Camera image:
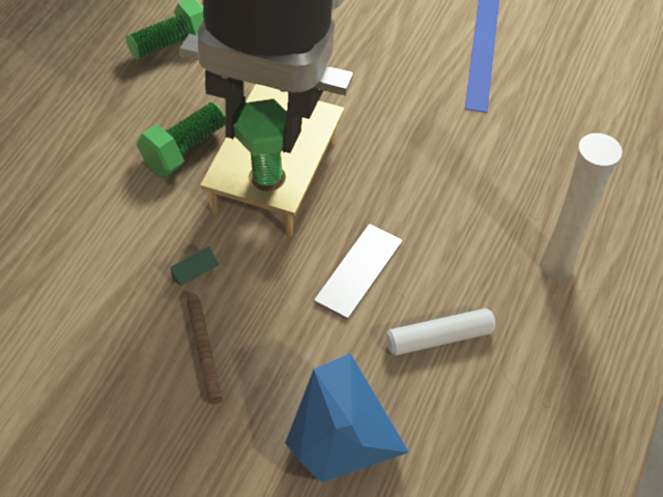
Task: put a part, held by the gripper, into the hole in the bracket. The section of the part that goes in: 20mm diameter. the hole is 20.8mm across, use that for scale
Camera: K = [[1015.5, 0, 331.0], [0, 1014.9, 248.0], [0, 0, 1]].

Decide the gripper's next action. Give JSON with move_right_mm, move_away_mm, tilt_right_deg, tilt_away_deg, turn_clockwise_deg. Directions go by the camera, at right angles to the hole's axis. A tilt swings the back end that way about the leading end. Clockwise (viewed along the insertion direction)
{"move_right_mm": -0.1, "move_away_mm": -0.1, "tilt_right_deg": 2, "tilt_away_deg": 7, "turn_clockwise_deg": 0}
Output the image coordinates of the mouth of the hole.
[267, 177]
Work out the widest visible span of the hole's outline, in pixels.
32
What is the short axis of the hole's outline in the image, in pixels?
24
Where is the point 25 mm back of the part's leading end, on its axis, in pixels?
[265, 151]
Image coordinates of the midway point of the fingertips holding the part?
[263, 135]
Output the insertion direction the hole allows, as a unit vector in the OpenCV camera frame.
[-0.04, 0.59, 0.81]
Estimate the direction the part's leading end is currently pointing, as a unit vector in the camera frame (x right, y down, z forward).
[-0.01, 0.48, 0.88]
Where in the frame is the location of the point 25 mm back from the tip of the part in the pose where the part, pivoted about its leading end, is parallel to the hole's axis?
[266, 147]
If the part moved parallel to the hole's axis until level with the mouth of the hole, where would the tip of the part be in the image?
[267, 176]
